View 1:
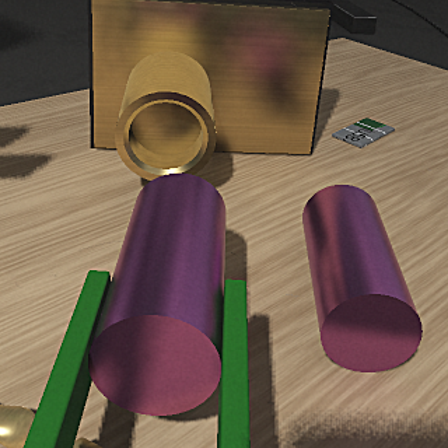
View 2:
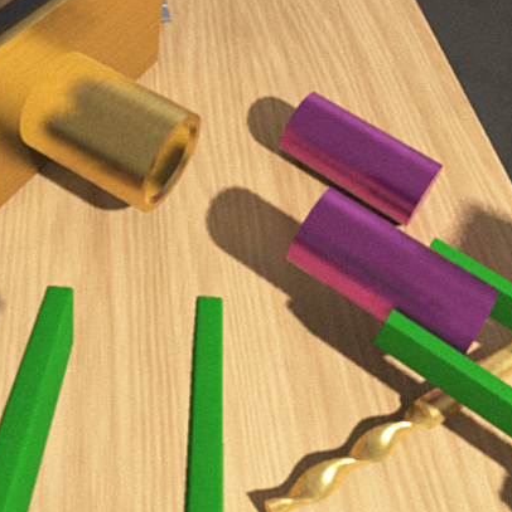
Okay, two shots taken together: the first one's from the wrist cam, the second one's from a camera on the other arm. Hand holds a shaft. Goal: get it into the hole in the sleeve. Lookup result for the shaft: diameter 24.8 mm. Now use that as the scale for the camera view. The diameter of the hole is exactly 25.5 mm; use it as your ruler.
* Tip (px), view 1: [180, 213]
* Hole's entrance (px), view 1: [165, 138]
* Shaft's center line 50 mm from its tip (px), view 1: [155, 359]
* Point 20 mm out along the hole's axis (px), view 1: [164, 166]
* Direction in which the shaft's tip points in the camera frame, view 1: [0.01, -0.38, 0.93]
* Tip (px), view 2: [309, 223]
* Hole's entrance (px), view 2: [171, 163]
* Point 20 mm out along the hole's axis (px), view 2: [227, 193]
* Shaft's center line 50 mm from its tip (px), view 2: [468, 324]
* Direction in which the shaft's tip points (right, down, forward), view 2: [-0.80, -0.47, 0.36]
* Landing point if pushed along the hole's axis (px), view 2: [180, 153]
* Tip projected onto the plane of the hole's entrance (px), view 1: [180, 139]

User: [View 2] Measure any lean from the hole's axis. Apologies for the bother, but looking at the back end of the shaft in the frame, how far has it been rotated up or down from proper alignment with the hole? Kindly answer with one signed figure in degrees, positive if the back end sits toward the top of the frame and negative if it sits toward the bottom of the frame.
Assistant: -4°

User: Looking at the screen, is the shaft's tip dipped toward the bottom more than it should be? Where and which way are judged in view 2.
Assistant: No

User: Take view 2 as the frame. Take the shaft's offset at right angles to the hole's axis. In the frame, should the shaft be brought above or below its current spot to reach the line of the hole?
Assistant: Below

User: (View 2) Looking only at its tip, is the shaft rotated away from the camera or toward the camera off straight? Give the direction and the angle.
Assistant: Away from the camera, 3°

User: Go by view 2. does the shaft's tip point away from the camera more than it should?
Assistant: yes

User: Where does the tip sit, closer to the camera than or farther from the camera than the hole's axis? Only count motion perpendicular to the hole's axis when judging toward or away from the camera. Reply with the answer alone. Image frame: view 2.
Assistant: Farther

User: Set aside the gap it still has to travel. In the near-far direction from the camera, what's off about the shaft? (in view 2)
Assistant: It's too far from the camera.

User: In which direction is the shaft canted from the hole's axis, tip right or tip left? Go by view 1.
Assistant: Right

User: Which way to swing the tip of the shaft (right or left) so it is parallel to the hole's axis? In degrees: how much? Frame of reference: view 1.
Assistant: Left, 5°
